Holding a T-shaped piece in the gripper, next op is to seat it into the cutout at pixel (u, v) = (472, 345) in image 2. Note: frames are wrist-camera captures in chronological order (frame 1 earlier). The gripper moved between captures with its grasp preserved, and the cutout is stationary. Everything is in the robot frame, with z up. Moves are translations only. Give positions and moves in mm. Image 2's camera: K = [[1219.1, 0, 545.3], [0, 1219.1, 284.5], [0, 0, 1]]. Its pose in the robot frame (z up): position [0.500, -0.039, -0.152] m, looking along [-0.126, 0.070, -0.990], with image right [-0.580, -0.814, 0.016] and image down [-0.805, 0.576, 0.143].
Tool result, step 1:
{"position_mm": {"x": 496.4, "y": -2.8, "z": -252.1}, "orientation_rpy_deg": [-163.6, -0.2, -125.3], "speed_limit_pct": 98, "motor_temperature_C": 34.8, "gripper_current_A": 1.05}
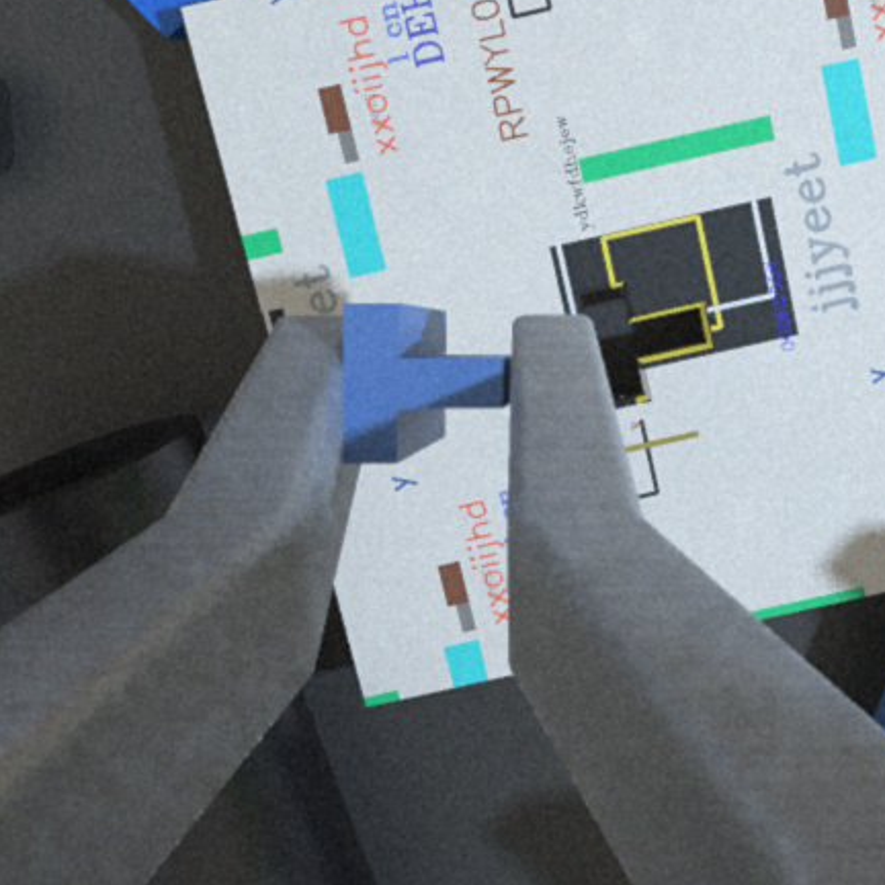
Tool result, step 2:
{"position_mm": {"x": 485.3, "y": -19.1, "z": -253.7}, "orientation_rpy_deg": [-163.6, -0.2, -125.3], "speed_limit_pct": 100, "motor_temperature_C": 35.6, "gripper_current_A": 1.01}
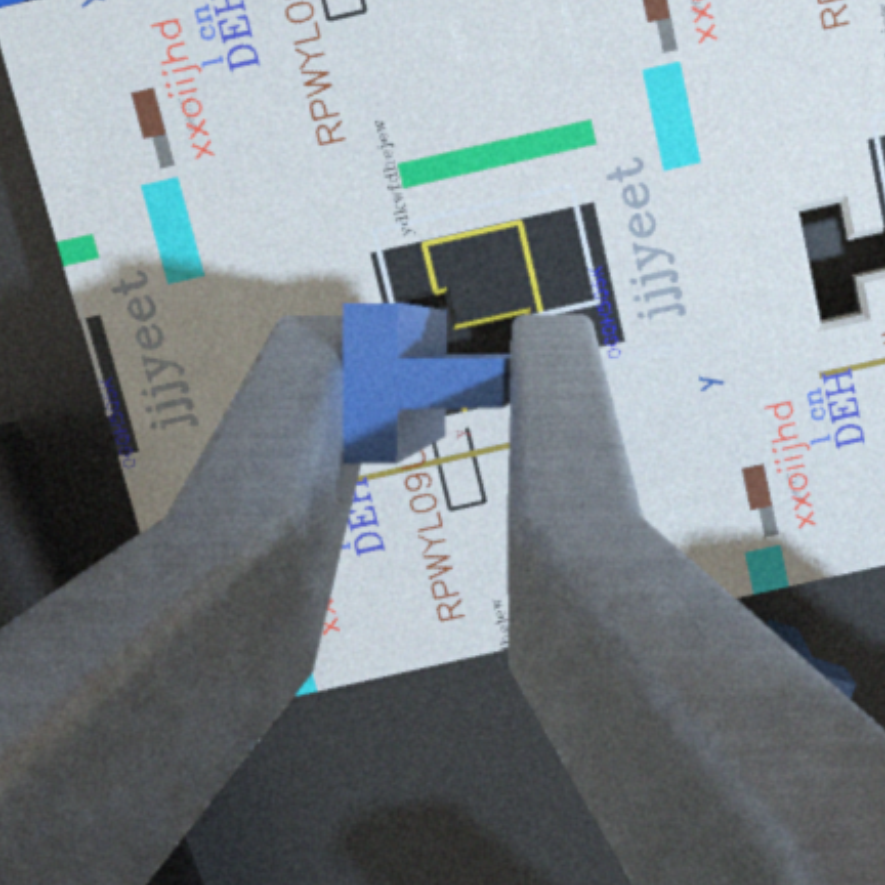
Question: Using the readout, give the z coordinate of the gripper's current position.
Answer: -253.7 mm
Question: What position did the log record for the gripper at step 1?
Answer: {"x": 496.4, "y": -2.8, "z": -252.1}
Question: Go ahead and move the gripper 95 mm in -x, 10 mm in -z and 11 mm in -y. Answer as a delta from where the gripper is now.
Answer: {"x": -95.0, "y": -11.0, "z": -10.0}
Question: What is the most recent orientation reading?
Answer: [-163.6, -0.2, -125.3]
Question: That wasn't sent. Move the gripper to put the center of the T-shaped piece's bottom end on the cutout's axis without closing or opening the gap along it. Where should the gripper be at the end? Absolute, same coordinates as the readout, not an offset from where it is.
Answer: {"x": 485.2, "y": -19.0, "z": -253.7}
